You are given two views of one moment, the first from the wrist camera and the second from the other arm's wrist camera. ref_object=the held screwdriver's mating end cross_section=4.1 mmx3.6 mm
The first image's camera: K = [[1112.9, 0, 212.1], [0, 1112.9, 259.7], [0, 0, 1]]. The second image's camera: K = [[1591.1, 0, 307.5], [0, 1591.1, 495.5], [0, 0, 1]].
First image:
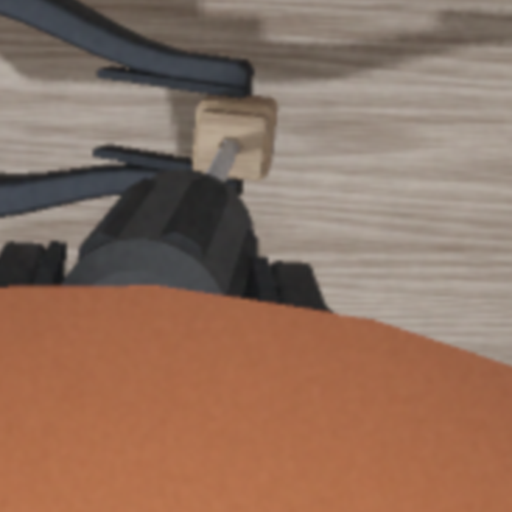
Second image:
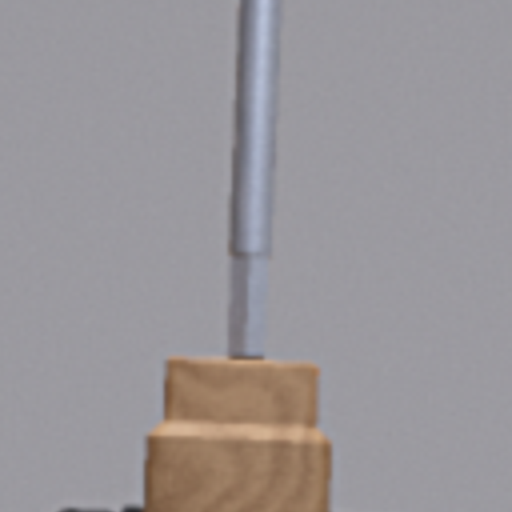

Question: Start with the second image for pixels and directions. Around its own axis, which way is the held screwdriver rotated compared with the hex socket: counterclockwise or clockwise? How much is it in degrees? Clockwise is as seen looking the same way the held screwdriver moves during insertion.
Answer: Hard to tell from this view: probably between 7° clockwise and 29° counterclockwise. A closer look or another angle would help.
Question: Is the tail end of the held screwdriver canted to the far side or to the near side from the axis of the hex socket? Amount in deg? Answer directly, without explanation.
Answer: 0°
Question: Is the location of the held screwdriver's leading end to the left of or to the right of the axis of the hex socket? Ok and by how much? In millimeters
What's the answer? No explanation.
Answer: 0.2 mm right
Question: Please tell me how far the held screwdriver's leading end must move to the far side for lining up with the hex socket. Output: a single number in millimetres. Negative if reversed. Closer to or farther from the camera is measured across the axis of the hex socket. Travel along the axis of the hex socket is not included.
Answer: 0.0
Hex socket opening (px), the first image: (230, 146)
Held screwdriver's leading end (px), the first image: (230, 148)
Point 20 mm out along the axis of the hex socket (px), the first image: (222, 164)
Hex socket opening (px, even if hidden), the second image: (242, 366)
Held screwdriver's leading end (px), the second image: (245, 359)
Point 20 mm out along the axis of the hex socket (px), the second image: (251, 158)
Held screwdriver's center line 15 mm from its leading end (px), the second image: (252, 203)
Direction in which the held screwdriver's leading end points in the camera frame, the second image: [-0.04, 1.00, 0.00]
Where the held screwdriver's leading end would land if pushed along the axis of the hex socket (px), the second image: (245, 366)
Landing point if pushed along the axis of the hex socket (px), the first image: (230, 147)
